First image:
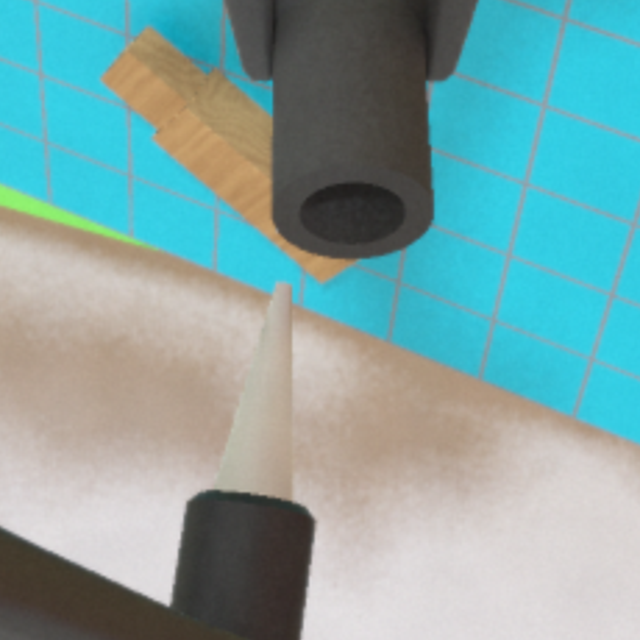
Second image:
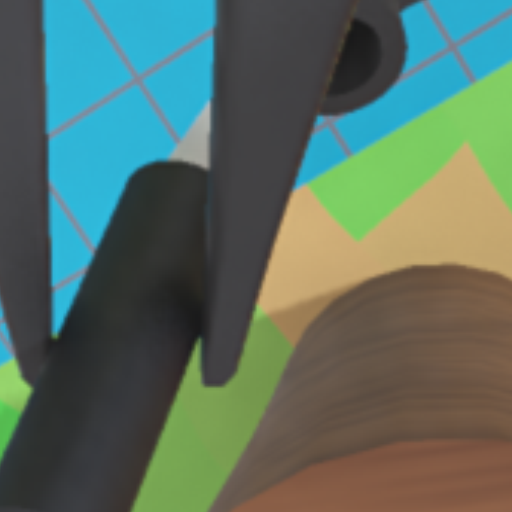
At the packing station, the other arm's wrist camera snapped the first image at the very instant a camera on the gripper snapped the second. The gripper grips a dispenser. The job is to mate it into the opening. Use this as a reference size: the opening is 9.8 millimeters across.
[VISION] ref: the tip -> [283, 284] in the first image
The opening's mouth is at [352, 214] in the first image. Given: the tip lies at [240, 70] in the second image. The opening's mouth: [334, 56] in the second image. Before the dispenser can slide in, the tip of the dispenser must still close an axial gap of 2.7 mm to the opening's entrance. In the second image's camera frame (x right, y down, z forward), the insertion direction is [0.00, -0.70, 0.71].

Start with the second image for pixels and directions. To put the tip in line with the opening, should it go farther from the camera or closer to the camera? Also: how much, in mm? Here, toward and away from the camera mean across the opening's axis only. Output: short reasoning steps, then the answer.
The second image: tip at [240, 70], opening at [334, 56]
The first image: tip at [283, 284], opening at [352, 214]
Let g be the gap along the axis, d the offset away from the second image's camera, and s the offset to the right in the second image
s ≈ -9.6 mm
In the second image it looks -0.8 mm out along the axis: 0.58 g + 0.82 d + 0.04 s = -0.8
In the first image it looks 6.5 mm out along the axis: 0.82 g + 0.27 d - 0.51 s = 6.5
Solving: g = 2.8 mm, d = -2.5 mm
Answer: Farther, 2.5 mm
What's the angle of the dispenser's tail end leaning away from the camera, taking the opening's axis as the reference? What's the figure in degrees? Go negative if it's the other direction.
+1
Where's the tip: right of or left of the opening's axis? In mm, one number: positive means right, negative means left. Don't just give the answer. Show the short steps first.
Tip at [240, 70], opening at [334, 56]
Gap along the axis ≈ 2.7 mm
Pushed straight in, it lands at [238, 55]
Its miss has a component of 94.6 px left
Scale that way ≈ 9.85 px/mm
Offset = 94.6 / 9.85 = 9.6 mm
Answer: -9.6
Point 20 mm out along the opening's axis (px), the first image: [357, 409]
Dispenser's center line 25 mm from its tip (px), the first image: [244, 557]
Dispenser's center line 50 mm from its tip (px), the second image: [88, 431]
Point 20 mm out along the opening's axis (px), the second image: [359, 176]
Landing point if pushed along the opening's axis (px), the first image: [284, 260]
